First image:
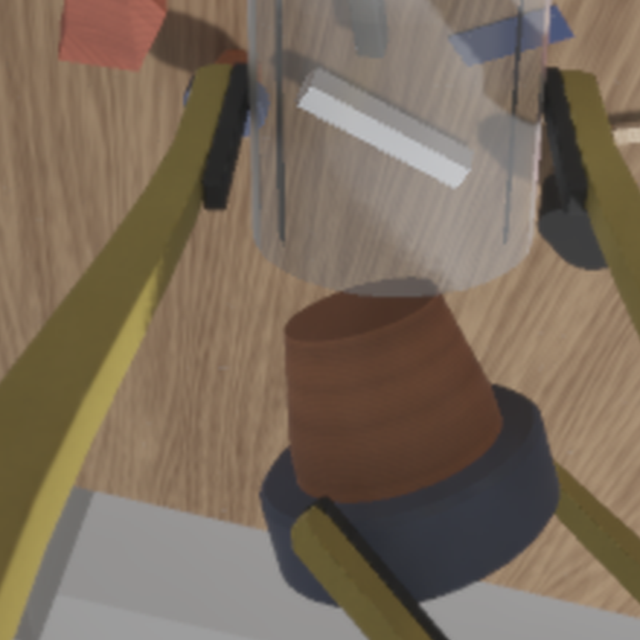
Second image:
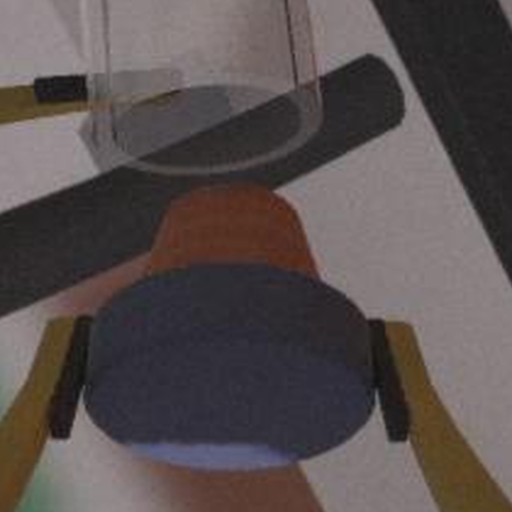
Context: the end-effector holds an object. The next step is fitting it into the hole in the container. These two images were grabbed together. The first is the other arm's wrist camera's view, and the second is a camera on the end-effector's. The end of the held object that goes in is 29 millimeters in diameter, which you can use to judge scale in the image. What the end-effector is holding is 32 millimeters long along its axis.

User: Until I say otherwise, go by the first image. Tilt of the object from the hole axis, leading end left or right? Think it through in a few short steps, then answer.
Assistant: Leading end at [361, 307]
30 mm back along its center line: [416, 507]
If it were straight, that would be at [358, 486]
The difference has a component of 58.2 px right
At about 7.0 px/mm, that's 58.2 / 7.0 = 8.3 mm
Its rear end leans asin(8.3 / 30) = 16° that way, so its leading end points left
Answer: Left
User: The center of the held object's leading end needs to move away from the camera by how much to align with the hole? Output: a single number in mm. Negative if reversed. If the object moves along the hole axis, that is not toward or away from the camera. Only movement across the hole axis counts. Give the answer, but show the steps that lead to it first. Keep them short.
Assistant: The first image: leading end at [361, 307], hole at [393, 224]
The second image: leading end at [232, 229], hole at [208, 130]
Let g be the gap along the axis, d the offset away from the first image's camera, and s the offset to the right in the first image
s ≈ -4.1 mm
In the first image it looks 11.3 mm out along the axis: 0.89 g - 0.46 d - 0.01 s = 11.3
In the second image it looks 2.1 mm across the axis (right is positive): 0.93 d + 0.38 s = 2.1
Solving: g = 14.7 mm, d = 3.9 mm
Answer: -3.9
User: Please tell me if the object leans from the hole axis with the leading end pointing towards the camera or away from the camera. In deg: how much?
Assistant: Away, 13°
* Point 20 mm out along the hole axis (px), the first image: [390, 357]
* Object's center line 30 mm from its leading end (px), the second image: [230, 397]
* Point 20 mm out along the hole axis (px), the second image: [221, 252]
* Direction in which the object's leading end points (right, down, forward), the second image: [-0.01, -0.84, 0.54]
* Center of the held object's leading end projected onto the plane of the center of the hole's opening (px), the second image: [222, 142]
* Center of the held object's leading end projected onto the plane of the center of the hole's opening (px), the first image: [362, 210]
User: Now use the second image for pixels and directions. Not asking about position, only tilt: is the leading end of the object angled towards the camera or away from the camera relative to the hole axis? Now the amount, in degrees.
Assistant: Away, 20°
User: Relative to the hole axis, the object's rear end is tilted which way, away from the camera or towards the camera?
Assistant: Towards
